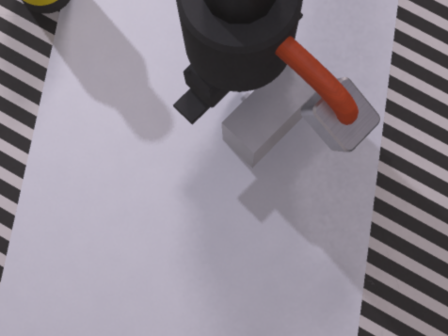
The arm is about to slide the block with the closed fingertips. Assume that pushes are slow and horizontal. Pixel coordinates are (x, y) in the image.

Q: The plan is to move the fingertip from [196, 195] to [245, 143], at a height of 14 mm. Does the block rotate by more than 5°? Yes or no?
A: No
